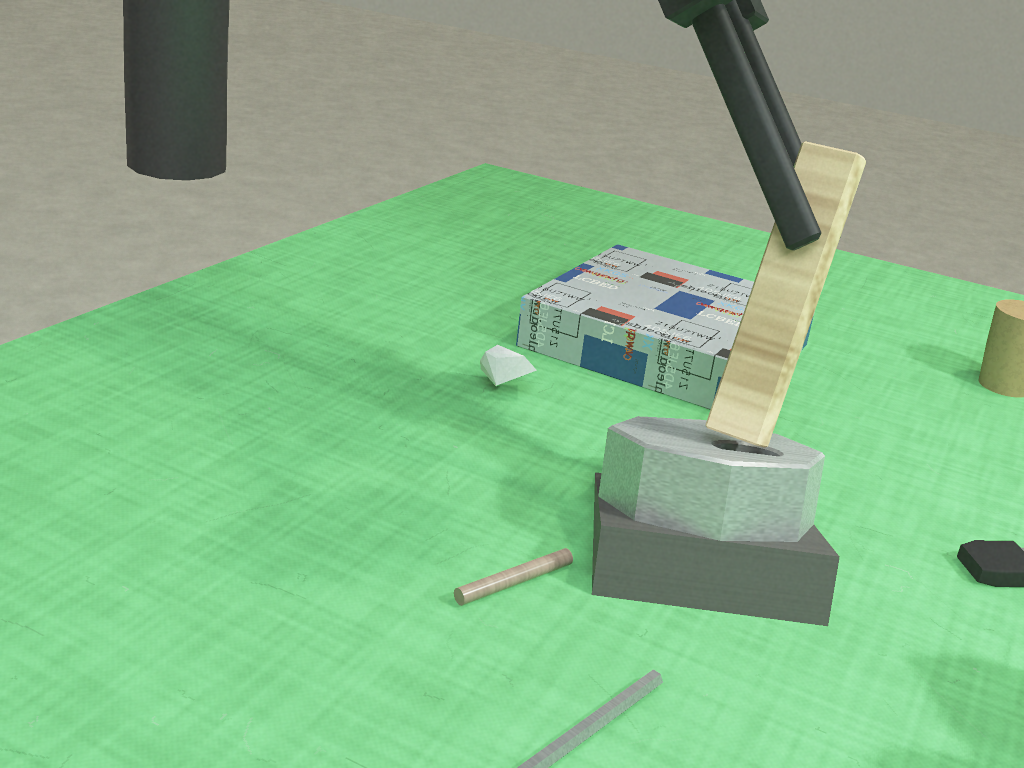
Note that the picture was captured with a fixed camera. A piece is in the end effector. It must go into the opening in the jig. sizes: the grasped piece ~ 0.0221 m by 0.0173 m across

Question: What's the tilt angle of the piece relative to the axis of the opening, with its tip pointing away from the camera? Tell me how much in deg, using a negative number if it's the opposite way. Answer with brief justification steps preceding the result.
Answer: If it were straight, the piece would be seen about 80° from end-on
It's seen about 87° from end-on
Its rear end leans 87 - 80 = 7° away from the camera, so its tip points towards the camera
So: -7

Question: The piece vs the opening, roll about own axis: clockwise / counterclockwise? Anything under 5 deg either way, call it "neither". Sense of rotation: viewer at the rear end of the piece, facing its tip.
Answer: Clockwise

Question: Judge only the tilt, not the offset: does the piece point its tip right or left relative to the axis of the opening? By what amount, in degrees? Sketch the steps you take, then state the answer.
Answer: Tip at (735, 437)
50 mm back along its center line: (784, 296)
If it were straight, that would be at (758, 290)
The difference has a component of 26.3 px right
At about 3.06 px/mm, that's 26.3 / 3.06 = 8.6 mm
Its rear end leans asin(8.6 / 50) = 10° that way, so its tip points left
So: 10 deg left
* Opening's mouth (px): (747, 448)
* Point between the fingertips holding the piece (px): (816, 245)
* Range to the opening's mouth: 40.1 cm
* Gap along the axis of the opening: 3.2 mm
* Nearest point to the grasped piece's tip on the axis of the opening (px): (748, 439)
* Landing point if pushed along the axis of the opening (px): (734, 446)
